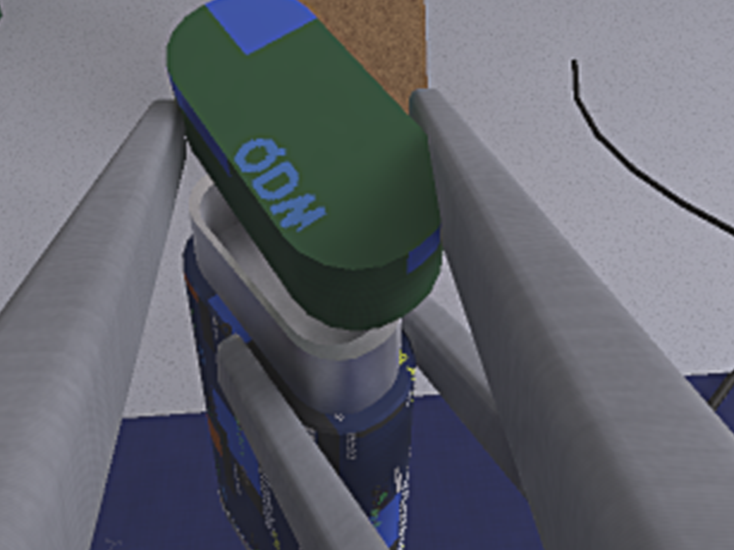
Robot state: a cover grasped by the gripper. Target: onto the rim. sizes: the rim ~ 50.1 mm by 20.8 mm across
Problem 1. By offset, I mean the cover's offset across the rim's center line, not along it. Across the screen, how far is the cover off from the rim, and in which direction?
3 mm to the right
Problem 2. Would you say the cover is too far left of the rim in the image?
No
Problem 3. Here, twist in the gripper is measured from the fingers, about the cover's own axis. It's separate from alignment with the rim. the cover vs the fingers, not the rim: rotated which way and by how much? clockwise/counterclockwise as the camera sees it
counterclockwise, 31.3°
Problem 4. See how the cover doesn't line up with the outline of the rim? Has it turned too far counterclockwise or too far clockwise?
clockwise
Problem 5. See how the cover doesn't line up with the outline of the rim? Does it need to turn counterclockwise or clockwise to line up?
counterclockwise
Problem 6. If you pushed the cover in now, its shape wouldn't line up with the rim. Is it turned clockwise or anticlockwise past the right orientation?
It's turned clockwise past it.
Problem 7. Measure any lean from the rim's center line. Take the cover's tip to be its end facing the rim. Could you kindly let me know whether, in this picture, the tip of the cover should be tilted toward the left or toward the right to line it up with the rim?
The tip should be tilted toward the left.
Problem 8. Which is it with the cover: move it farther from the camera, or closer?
Move it farther from the camera, 3 mm.
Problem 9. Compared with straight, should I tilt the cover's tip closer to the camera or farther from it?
Closer to the camera.
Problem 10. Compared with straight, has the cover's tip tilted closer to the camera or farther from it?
Farther from the camera.
